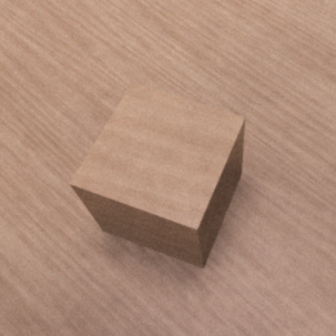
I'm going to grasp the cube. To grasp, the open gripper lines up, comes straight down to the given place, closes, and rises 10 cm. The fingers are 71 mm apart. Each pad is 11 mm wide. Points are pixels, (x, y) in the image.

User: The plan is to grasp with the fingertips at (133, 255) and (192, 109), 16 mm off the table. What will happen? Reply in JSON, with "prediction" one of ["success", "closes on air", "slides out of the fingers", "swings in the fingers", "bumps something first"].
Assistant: {"prediction": "success"}
